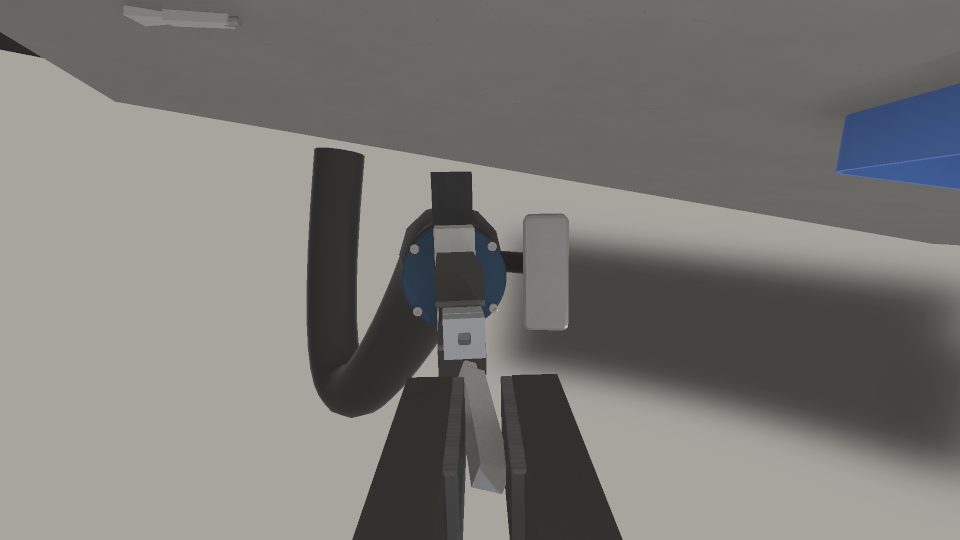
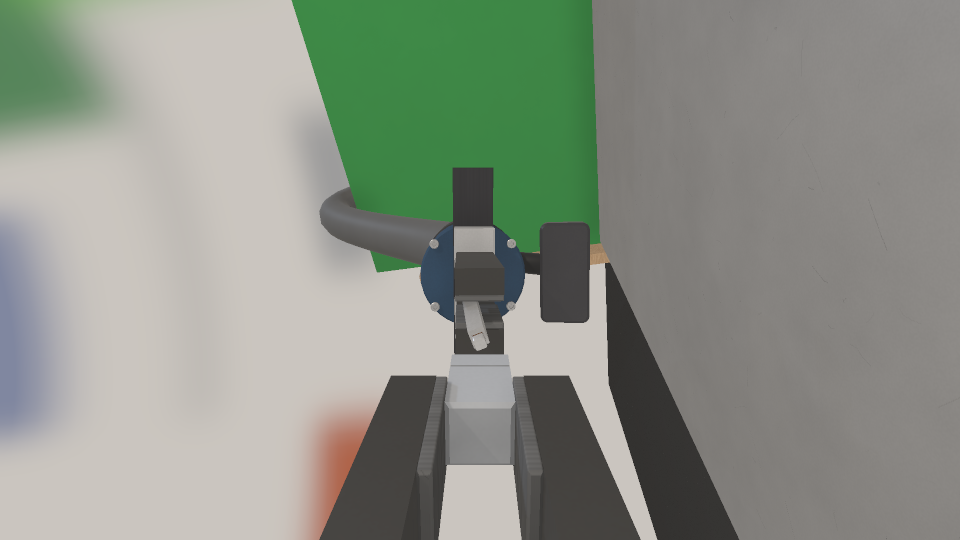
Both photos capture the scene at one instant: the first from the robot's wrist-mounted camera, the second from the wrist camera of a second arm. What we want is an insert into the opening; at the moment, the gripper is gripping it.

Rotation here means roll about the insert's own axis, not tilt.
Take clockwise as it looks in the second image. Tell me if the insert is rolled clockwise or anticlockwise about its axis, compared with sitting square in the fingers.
Anticlockwise

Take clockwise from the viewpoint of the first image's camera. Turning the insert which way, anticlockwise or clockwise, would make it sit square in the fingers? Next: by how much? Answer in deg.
21.1° anticlockwise

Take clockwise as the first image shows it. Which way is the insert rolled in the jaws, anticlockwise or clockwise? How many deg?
21.1° clockwise

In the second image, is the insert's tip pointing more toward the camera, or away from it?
Toward

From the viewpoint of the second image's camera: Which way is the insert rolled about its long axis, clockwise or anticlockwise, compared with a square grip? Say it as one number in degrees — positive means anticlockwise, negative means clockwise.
21.1
